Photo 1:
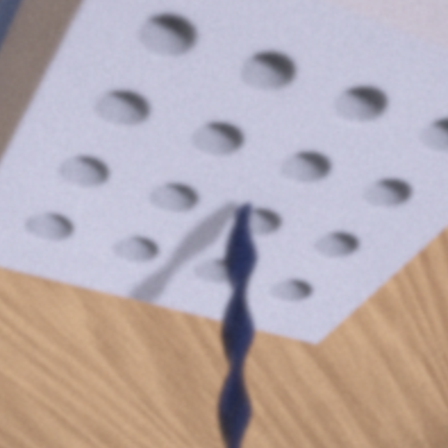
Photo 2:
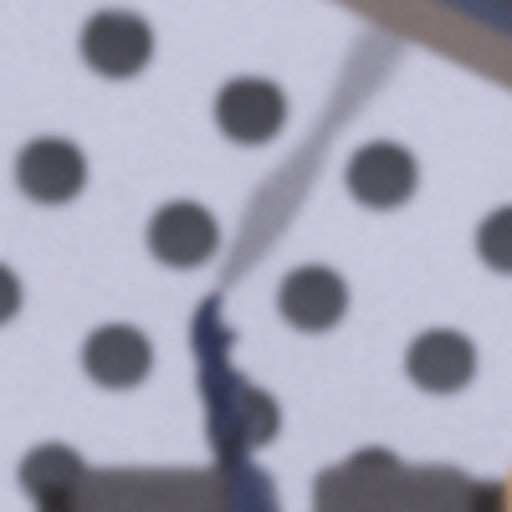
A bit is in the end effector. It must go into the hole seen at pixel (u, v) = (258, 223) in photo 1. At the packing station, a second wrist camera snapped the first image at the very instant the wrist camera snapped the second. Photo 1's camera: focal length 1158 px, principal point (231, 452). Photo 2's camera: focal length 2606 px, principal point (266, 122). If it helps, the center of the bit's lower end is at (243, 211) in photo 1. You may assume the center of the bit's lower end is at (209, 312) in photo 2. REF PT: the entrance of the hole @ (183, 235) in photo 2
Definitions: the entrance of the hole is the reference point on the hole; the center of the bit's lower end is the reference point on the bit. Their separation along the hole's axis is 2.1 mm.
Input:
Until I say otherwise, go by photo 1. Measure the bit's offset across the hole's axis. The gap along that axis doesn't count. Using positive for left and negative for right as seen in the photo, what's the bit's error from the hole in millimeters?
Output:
+1.6 mm

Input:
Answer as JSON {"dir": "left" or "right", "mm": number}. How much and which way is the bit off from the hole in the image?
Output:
{"dir": "left", "mm": 1.6}

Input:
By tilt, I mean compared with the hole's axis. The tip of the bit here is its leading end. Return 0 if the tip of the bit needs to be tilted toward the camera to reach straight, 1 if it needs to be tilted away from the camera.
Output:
1

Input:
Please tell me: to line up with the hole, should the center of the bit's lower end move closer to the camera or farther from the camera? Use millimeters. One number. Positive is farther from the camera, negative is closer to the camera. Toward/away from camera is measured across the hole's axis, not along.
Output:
5.2

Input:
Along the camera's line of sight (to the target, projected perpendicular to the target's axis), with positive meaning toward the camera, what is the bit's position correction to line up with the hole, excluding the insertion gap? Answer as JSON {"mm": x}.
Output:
{"mm": -5.2}
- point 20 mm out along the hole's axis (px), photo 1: (267, 375)
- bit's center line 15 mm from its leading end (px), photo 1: (238, 332)
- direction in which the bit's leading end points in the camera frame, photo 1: [0.04, -0.93, 0.37]
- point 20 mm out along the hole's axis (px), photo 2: (174, 338)
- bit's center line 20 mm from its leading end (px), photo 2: (228, 405)
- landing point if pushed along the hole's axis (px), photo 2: (210, 302)
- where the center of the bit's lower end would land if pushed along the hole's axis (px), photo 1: (242, 195)

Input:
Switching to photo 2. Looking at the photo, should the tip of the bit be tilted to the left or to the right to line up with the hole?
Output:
To the right.

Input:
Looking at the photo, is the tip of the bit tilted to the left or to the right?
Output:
To the left.
